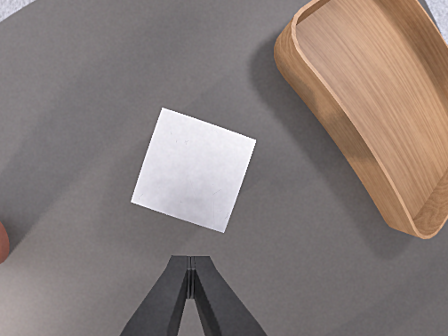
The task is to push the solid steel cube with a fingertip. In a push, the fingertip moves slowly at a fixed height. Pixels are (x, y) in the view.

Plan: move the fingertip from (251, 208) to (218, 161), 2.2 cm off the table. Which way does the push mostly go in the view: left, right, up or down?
up

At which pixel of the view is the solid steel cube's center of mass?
(192, 169)

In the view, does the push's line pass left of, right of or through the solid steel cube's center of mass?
Right of it

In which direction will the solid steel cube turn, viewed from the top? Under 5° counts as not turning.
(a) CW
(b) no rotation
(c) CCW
c
